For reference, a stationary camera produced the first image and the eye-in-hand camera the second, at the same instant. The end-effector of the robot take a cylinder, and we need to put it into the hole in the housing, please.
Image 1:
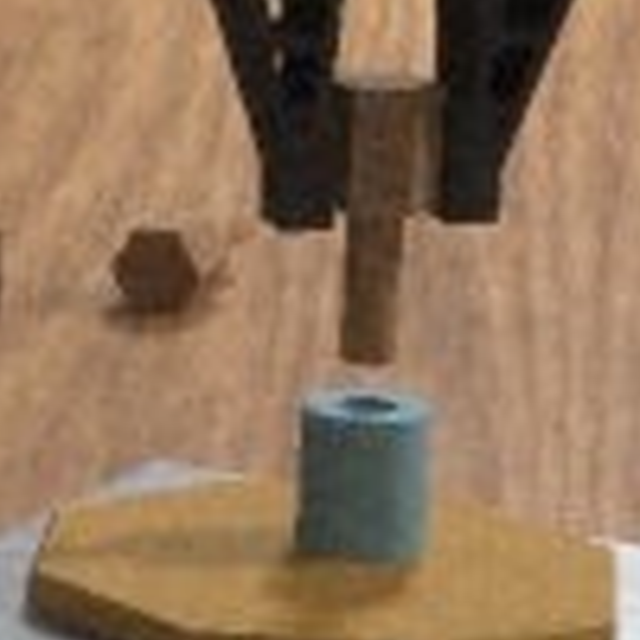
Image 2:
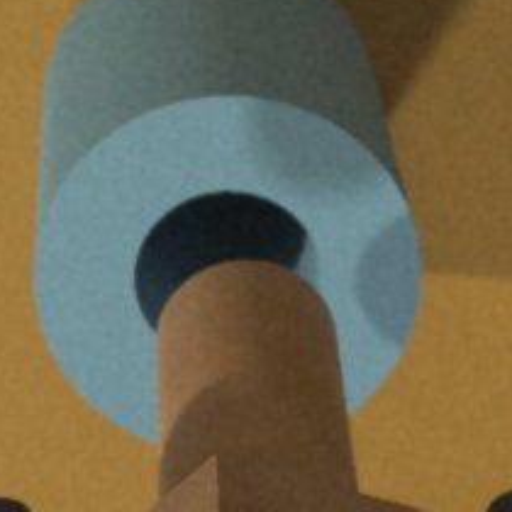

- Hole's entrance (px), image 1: (366, 405)
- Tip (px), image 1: (367, 361)
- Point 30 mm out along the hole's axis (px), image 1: (379, 148)
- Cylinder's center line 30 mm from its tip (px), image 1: (381, 101)
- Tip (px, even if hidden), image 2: (245, 333)
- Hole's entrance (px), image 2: (227, 278)
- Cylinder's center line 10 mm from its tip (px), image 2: (258, 495)
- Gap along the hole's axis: 5.2 mm
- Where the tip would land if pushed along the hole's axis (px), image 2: (238, 265)
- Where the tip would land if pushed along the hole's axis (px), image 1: (365, 406)

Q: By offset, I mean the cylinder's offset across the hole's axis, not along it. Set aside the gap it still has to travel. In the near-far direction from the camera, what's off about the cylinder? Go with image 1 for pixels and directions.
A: It's too near the camera.

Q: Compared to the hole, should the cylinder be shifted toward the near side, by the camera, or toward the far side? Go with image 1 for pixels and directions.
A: Toward the far side, 0.6 mm.

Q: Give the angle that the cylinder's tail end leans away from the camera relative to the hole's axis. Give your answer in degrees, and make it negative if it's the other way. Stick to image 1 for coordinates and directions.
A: 2

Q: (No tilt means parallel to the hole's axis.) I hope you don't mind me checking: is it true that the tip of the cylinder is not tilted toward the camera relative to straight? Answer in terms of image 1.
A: No

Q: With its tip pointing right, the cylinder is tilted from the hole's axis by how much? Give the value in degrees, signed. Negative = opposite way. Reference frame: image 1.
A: 0
